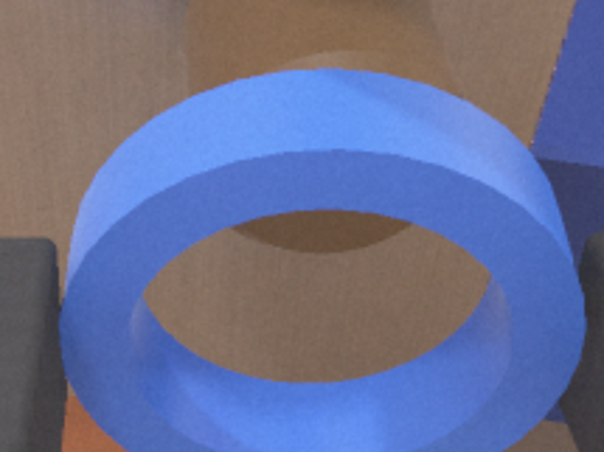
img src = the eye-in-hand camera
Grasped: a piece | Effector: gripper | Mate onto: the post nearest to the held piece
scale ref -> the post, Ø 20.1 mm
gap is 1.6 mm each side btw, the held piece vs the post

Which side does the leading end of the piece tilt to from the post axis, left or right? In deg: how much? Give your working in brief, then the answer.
Leading end at [313, 267]
10 mm back along its center line: [320, 384]
If it were straight, that would be at [335, 392]
The difference has a component of 13.6 px left
At about 16.83 px/mm, that's 13.6 / 16.83 = 0.8 mm
Its back end leans asin(0.8 / 10) = 5° that way, so its leading end points right
So: right, 5 degrees
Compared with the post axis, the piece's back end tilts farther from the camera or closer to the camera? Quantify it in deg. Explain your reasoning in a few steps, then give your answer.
Leading end at [313, 267]
10 mm back along its center line: [320, 384]
If it were straight, that would be at [335, 392]
The difference has a component of 9.8 px closer to the camera
At about 9.59 px/mm, that's 9.8 / 9.59 = 1.0 mm
Its back end leans asin(1.0 / 10) = 6° that way, so its leading end points farther from the camera
So: closer, 6 degrees
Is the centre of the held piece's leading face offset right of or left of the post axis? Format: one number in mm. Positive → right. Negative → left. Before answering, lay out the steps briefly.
Leading end at [313, 267], post at [337, 178]
Gap along the axis ≈ 9.8 mm
Pushed straight on, it lands at [294, 163]
Its miss has a component of 38.9 px left
Scale that way ≈ 14.11 px/mm
Offset = 38.9 / 14.11 = 2.8 mm
So: -2.8
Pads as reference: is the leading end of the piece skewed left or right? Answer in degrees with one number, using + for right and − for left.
+3
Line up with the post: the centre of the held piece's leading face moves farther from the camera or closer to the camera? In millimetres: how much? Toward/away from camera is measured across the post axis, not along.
farther, 2.4 mm
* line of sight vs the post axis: 46 degrees
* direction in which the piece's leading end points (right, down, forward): [0.03, -0.69, 0.72]
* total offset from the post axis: 3.6 mm
